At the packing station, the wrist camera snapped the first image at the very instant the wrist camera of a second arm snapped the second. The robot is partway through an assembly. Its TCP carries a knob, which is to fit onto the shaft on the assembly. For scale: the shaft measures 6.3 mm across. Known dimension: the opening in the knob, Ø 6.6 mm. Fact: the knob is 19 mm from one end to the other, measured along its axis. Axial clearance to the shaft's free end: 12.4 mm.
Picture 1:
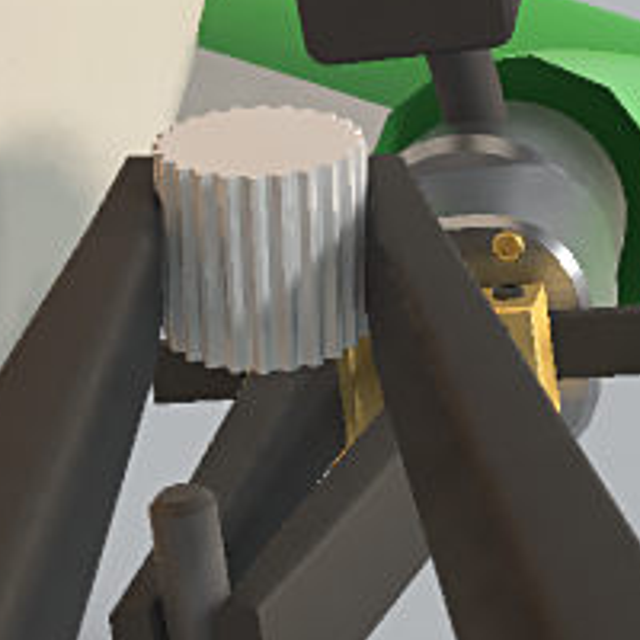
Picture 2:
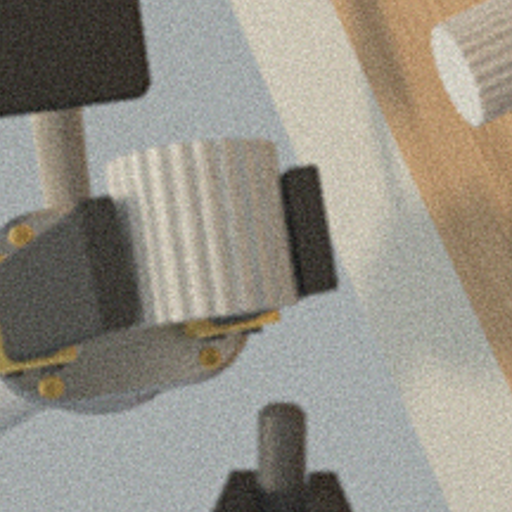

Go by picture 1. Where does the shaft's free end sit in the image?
[180, 492]
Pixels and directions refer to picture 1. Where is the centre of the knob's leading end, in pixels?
[266, 324]
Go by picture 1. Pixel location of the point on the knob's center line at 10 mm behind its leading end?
[262, 226]
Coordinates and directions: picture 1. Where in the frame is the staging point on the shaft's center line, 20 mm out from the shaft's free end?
[147, 283]
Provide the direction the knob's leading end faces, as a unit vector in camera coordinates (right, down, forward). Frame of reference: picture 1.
[0.04, 0.96, 0.27]
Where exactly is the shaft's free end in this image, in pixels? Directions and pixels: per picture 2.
[281, 404]
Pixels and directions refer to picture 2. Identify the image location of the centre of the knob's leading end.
[214, 316]
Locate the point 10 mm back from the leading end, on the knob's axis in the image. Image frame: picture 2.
[202, 230]
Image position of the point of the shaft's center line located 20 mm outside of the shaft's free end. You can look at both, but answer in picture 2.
[280, 245]
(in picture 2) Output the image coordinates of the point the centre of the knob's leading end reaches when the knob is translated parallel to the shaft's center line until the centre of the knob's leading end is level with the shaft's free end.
[216, 420]
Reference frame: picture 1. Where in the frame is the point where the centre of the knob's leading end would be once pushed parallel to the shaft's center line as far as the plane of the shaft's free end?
[284, 446]
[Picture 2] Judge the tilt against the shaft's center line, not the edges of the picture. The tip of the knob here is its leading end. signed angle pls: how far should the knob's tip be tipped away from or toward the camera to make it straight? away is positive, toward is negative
+7°
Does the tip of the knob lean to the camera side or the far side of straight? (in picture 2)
It leans to the camera side, by 7°.
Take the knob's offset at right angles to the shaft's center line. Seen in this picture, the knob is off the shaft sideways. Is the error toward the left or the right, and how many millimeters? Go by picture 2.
Toward the left, 8.0 mm
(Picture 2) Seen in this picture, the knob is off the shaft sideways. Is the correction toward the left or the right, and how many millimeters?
Toward the right, 8.0 mm
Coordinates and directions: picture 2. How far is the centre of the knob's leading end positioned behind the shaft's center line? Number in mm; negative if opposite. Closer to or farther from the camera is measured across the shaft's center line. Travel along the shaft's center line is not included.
-9.3
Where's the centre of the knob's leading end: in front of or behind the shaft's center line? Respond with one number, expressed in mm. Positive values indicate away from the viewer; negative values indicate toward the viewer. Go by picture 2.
-9.3
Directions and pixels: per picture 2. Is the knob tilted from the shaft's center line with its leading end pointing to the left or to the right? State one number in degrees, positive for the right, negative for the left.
8
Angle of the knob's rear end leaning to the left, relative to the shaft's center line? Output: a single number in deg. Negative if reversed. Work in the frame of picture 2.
8
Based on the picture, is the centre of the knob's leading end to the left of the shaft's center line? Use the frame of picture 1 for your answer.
No
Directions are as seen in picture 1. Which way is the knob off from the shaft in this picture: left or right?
right
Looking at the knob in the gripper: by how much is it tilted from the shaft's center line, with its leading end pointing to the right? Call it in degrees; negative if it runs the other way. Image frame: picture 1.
-5
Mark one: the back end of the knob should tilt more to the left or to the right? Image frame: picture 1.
left
